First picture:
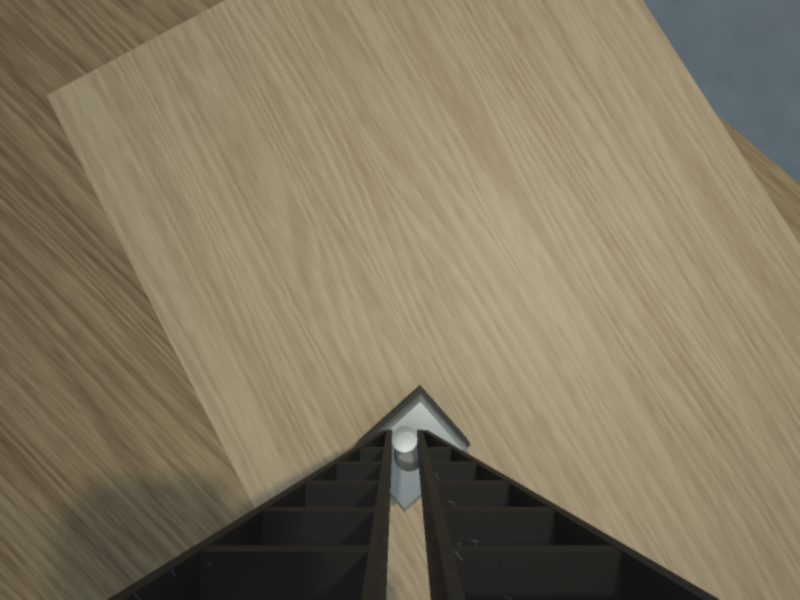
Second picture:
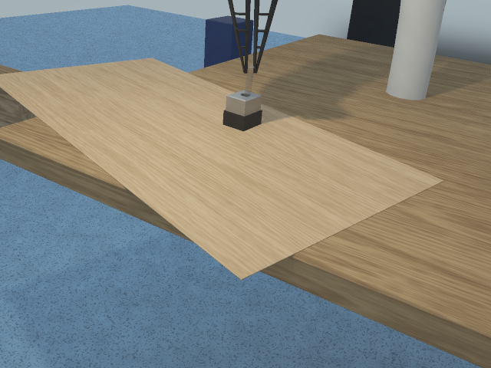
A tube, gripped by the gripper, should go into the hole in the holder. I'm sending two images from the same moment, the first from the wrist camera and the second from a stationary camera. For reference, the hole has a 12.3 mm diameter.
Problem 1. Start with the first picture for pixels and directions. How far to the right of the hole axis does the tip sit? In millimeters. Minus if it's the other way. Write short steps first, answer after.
Tip at [406, 442], hole at [409, 455]
Gap along the axis ≈ 2.3 mm
Pushed straight in, it lands at [406, 441]
Its miss has a component of 3.1 px to the left
Scale that way ≈ 2.55 px/mm
Offset = 3.1 / 2.55 = 1.2 mm
Final answer: -1.2

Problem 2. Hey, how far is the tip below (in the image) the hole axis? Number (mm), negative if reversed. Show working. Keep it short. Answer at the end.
Tip at [406, 442], hole at [409, 455]
Gap along the axis ≈ 2.3 mm
Pushed straight in, it lands at [406, 441]
Its miss has a component of 13.5 px toward the top of the picture
Scale that way ≈ 2.61 px/mm
Offset = 13.5 / 2.61 = 5.2 mm
Final answer: -5.2

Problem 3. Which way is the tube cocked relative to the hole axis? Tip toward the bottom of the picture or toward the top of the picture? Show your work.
Tip at [406, 442]
30 mm back along its center line: [404, 439]
If it were straight, that would be at [404, 458]
The difference has a component of 18.3 px toward the top of the picture
At about 3.06 px/mm, that's 18.3 / 3.06 = 6.0 mm
Its rear end leans asin(6.0 / 30) = 12° that way, so its tip points toward the bottom of the picture
Final answer: Down
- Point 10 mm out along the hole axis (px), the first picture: [408, 460]
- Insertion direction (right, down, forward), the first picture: [0.03, 0.09, 1.00]
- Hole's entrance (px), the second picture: [245, 94]
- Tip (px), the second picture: [247, 94]
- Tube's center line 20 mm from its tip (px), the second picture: [249, 79]
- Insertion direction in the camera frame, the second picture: [-0.08, 0.89, 0.46]
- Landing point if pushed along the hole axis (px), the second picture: [247, 96]

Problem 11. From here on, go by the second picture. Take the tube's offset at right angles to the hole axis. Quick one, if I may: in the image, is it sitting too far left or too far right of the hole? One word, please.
right

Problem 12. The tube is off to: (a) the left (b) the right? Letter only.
b
